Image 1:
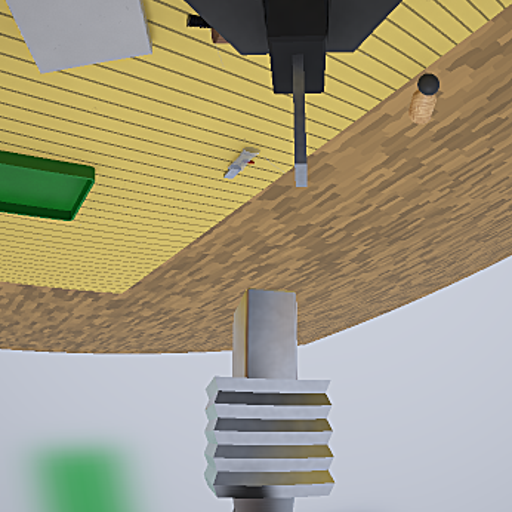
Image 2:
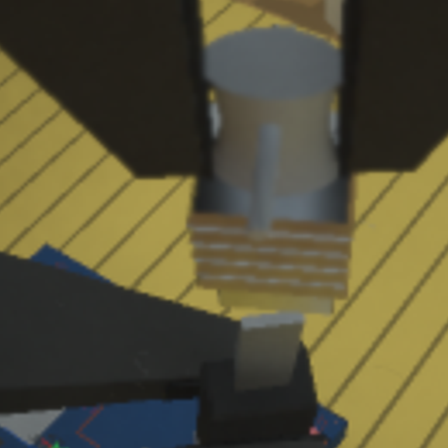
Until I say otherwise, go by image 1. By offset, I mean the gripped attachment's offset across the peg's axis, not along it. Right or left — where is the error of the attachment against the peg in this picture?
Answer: Left
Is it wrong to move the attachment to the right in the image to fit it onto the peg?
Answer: No
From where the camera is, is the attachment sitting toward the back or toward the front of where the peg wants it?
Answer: front
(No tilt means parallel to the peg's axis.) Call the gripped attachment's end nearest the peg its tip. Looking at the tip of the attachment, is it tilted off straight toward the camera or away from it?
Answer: Away
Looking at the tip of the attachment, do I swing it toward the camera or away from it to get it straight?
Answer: Toward
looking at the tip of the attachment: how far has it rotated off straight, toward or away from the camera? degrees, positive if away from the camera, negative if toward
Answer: +6°
